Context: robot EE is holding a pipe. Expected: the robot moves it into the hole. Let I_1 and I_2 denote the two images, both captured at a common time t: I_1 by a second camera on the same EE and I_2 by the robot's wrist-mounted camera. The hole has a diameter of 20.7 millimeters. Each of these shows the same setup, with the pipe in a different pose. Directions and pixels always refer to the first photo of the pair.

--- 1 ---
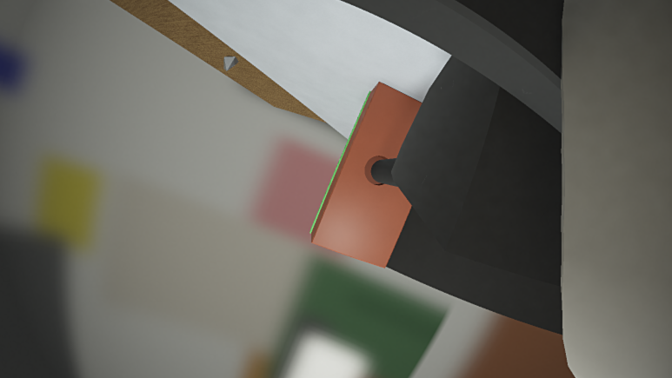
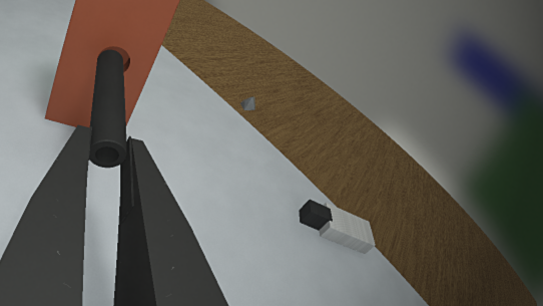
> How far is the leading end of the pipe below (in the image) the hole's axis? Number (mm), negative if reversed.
0.5
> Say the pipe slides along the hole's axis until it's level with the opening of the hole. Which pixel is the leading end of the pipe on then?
(382, 171)
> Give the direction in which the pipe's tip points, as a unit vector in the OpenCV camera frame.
[-0.19, -0.02, 0.98]

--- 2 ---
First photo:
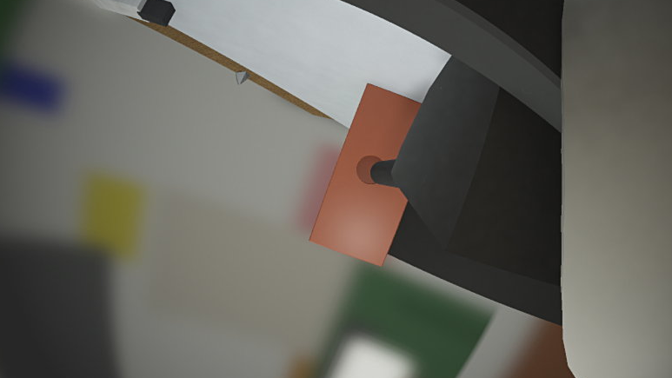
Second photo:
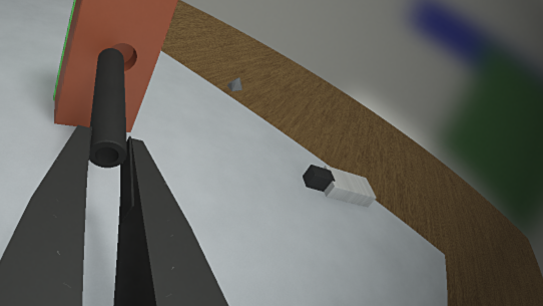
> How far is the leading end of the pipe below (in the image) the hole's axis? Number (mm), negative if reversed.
2.2
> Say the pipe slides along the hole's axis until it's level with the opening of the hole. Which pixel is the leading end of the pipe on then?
(381, 172)
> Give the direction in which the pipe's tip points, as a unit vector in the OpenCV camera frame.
[-0.19, 0.00, 0.98]

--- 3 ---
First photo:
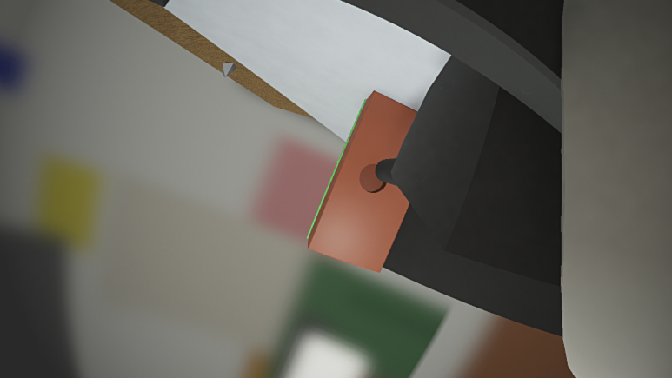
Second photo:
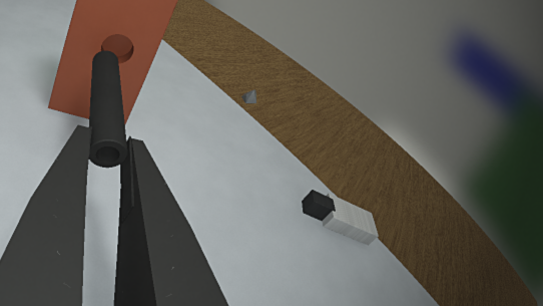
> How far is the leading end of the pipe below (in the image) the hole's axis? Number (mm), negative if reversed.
-5.5
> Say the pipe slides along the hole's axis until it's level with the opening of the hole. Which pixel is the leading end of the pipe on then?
(384, 170)
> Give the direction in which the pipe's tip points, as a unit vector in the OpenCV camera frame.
[-0.15, -0.02, 0.99]

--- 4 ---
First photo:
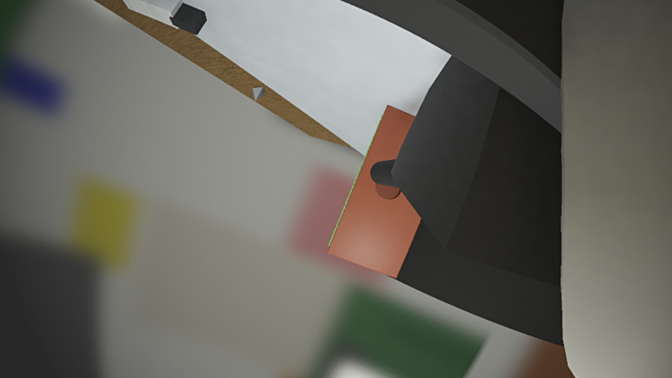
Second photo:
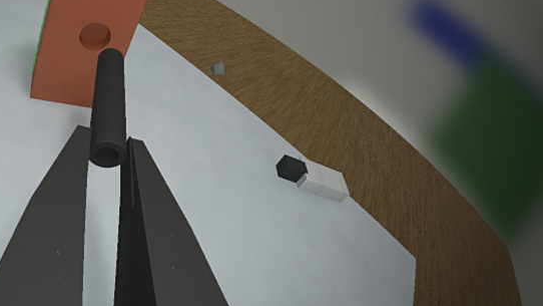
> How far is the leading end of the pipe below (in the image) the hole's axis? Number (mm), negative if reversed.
-8.5
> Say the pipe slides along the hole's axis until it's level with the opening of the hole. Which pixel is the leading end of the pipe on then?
(379, 174)
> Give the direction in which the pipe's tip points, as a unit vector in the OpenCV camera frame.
[-0.19, 0.00, 0.98]

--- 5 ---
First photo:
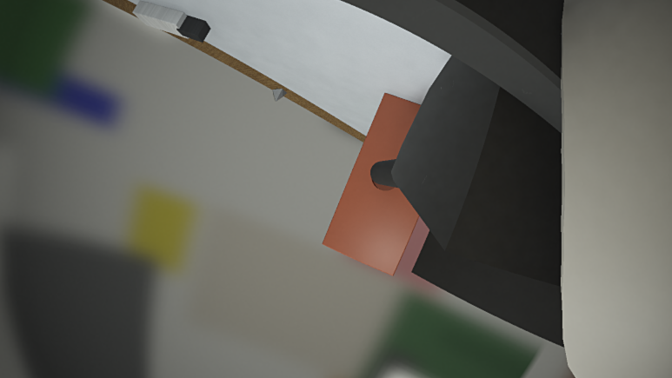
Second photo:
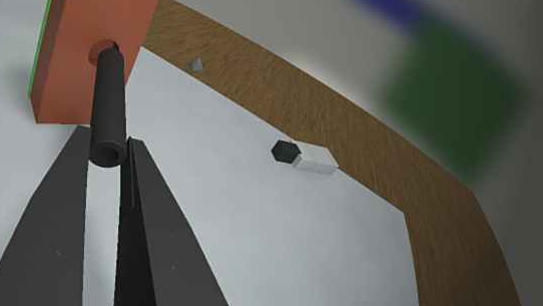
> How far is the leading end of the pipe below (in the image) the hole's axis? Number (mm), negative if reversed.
-1.9
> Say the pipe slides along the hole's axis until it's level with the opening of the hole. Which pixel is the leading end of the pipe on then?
(382, 173)
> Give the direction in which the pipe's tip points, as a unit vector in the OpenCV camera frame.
[-0.19, 0.00, 0.98]
